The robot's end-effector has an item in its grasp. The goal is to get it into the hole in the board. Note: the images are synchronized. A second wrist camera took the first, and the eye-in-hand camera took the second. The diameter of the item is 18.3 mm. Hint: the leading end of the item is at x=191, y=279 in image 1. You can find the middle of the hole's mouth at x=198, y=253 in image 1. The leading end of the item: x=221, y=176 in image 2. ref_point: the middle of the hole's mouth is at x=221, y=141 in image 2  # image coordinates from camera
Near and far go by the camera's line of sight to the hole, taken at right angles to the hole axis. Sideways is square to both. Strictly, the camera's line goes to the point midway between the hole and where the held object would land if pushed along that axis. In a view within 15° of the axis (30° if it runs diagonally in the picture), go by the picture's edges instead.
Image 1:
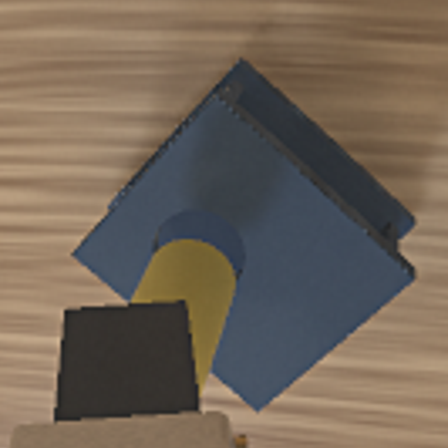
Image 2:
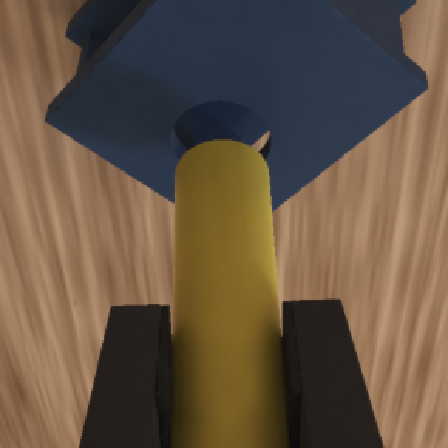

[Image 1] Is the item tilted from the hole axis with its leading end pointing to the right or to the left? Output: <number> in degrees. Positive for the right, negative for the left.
-2
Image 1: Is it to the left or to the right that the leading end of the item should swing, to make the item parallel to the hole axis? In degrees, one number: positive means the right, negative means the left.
2
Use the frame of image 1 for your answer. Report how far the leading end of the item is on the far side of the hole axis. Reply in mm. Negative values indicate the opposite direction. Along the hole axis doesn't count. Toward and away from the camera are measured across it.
0
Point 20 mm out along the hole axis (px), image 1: x=178, y=295
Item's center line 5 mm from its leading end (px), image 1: x=186, y=291
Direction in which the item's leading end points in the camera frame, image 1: [0.24, -0.59, 0.77]
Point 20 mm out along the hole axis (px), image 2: x=216, y=211
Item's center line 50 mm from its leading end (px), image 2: x=228, y=385
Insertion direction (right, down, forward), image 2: [0.04, -0.79, 0.61]
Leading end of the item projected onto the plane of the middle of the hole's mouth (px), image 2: x=224, y=139
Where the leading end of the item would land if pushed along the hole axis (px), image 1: x=201, y=256
